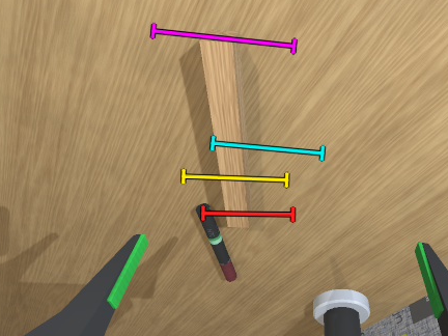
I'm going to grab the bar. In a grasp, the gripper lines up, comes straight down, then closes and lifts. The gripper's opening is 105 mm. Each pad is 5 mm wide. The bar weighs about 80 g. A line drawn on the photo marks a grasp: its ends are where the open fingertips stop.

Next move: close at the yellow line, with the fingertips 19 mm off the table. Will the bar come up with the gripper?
Yes.
